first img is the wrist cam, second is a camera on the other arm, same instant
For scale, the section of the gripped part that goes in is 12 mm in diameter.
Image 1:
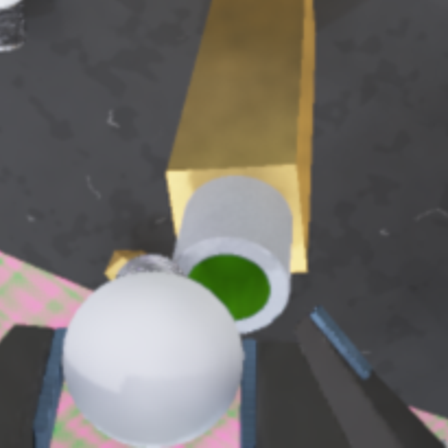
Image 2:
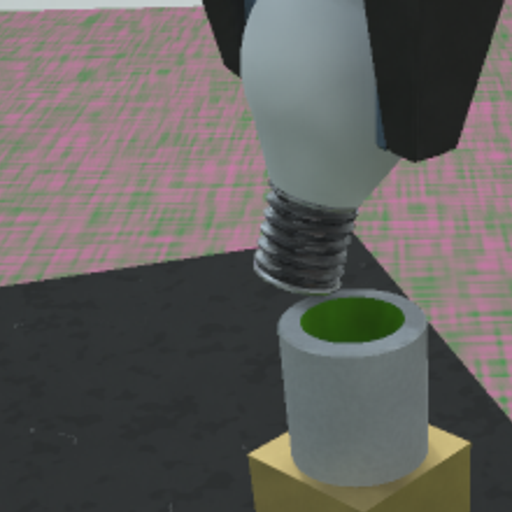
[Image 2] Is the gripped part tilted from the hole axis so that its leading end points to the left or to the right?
left

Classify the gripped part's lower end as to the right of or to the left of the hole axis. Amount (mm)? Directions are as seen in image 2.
left, 7 mm

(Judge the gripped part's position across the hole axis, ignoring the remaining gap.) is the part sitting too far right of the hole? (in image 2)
no

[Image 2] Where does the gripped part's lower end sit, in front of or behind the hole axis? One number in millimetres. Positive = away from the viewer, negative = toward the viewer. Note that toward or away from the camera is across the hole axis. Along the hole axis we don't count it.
+10

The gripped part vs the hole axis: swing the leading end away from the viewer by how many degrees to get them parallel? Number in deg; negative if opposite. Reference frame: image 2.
+1.4

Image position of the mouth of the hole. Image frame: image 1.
(228, 288)

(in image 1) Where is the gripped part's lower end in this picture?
(150, 288)

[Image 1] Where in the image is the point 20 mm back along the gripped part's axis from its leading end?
(152, 340)

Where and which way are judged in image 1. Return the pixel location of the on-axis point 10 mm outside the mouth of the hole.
(222, 327)

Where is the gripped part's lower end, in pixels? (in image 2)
(296, 277)

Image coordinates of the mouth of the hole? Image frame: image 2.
(352, 319)

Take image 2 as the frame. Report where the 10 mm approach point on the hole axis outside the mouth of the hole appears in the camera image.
(348, 242)

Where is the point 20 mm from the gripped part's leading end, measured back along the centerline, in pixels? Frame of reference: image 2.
(330, 124)

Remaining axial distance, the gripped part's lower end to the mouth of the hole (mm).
2 mm

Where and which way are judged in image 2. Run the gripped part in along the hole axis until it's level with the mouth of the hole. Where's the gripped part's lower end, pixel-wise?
(297, 289)

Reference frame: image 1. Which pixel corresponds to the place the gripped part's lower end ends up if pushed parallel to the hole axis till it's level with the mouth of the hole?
(152, 281)
